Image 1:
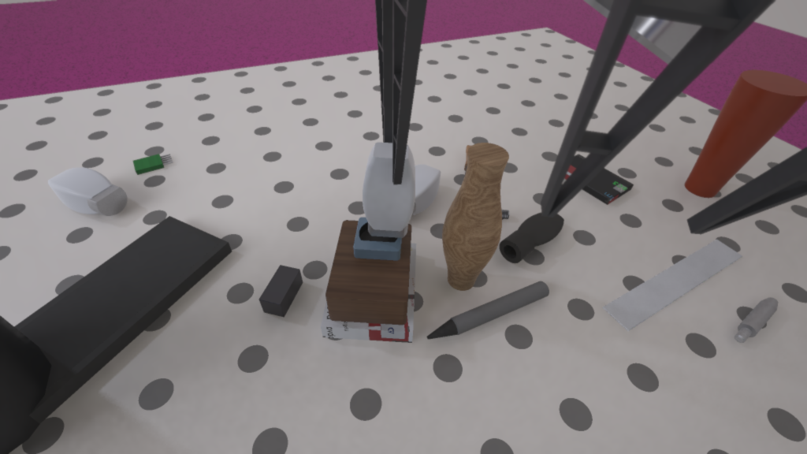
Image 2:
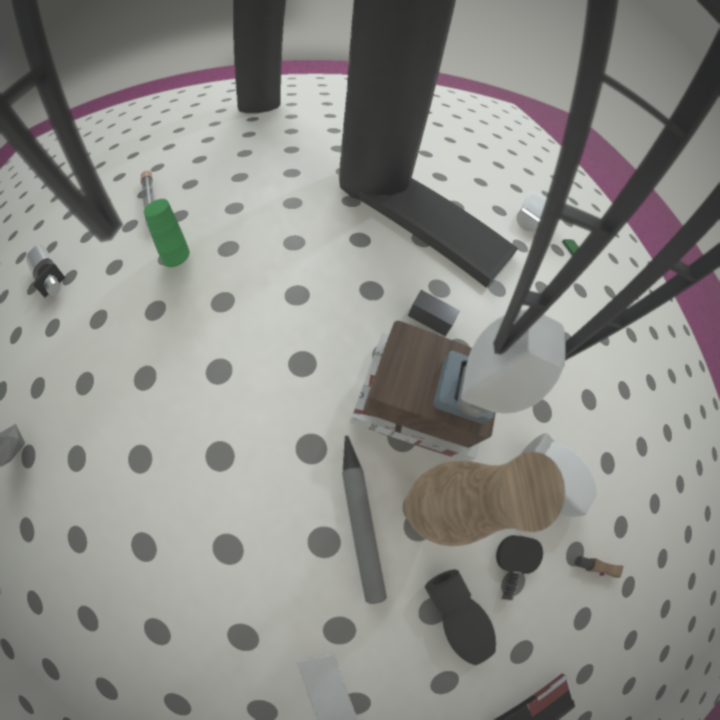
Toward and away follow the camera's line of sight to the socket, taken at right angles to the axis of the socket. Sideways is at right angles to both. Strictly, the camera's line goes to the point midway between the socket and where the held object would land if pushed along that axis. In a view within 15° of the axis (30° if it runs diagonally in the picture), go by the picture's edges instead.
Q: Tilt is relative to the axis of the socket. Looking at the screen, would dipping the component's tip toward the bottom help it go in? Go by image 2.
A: Yes
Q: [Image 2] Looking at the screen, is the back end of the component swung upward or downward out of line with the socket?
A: downward
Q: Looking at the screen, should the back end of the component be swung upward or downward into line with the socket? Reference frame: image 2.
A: upward
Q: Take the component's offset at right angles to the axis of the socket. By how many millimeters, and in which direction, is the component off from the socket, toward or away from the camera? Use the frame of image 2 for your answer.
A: 4.5 mm toward the camera
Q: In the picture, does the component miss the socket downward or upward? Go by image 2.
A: It misses downward in the picture.
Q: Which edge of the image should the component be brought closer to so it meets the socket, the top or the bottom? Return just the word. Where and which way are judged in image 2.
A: top
